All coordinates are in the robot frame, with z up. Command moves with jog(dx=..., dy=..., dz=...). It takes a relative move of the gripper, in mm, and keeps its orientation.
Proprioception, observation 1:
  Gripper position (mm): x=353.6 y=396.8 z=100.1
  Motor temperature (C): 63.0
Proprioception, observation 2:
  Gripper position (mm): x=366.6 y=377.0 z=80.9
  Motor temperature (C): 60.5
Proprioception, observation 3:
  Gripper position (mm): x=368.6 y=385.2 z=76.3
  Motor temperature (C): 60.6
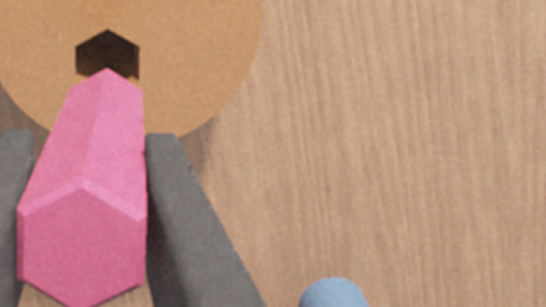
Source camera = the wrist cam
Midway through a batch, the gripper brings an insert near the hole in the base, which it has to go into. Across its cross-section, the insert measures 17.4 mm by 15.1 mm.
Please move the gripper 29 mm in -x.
jog(dx=-29.0, dy=0.0, dz=0.0)
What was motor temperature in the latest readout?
60.6 C
